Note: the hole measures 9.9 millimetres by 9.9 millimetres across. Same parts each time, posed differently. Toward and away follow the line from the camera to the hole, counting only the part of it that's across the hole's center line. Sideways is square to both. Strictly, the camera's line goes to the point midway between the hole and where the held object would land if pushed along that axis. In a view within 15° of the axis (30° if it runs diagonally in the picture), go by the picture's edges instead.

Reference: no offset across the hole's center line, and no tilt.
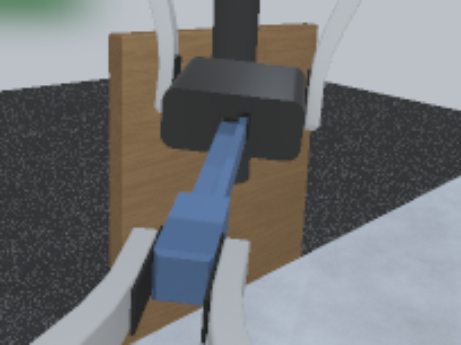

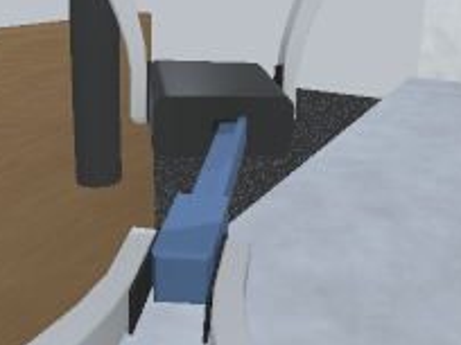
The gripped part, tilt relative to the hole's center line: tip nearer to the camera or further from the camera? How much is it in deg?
further, 8.7°

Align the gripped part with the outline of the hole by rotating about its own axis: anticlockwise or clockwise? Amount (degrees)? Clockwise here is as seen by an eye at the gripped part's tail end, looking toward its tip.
clockwise, 4.0°

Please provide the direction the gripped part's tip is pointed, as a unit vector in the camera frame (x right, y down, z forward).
[0.06, -0.31, 0.95]

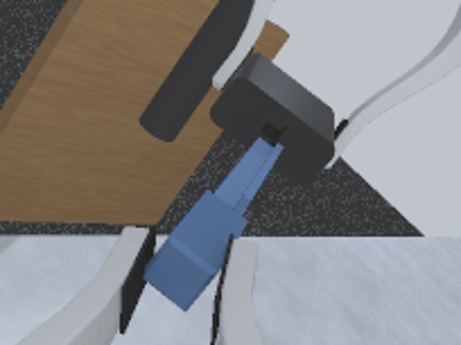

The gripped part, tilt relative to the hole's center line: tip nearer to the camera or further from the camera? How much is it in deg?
further, 2.3°

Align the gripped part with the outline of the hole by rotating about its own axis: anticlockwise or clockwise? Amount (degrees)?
clockwise, 1.7°

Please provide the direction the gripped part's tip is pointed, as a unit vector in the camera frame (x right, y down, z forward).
[0.20, -0.22, 0.96]

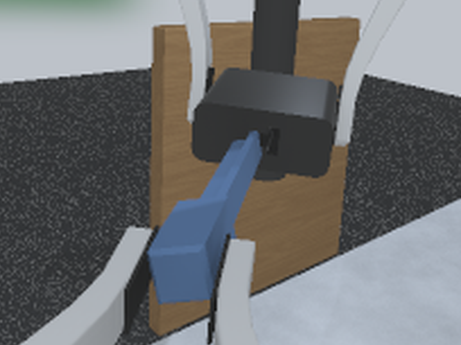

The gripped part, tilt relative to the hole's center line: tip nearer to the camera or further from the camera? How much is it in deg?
further, 5.2°

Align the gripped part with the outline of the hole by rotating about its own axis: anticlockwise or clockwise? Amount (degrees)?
clockwise, 15.7°

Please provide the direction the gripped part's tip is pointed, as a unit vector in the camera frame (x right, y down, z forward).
[0.11, -0.23, 0.97]

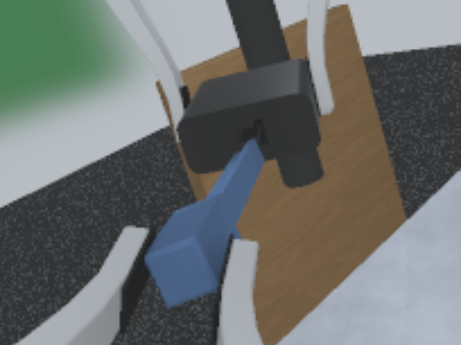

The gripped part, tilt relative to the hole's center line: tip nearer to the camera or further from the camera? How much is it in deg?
further, 7.1°

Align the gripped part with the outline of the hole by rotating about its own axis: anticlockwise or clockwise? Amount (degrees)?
clockwise, 10.5°

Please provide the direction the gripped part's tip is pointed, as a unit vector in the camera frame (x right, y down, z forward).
[0.12, -0.19, 0.97]

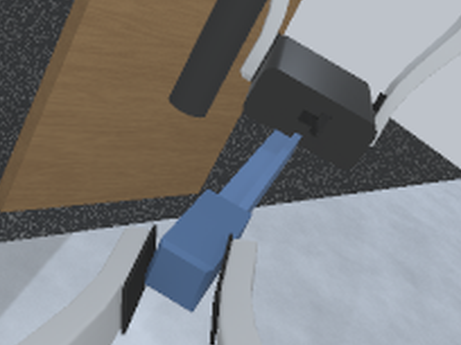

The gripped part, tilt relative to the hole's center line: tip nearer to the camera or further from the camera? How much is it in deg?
further, 5.1°

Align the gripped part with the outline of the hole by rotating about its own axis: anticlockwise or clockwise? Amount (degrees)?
clockwise, 6.0°

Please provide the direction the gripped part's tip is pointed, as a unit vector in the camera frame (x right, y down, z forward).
[0.27, -0.26, 0.93]

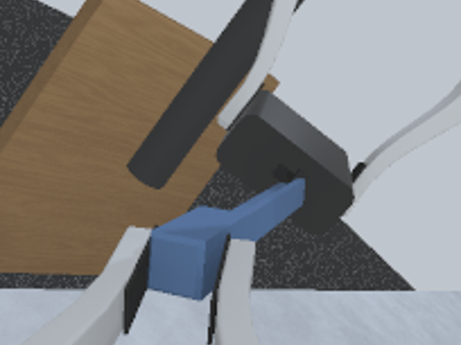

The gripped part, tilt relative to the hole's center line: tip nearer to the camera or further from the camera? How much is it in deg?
further, 8.0°

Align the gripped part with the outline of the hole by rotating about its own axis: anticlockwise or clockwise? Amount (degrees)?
clockwise, 34.8°

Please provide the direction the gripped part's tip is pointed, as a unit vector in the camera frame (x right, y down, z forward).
[0.31, -0.03, 0.95]
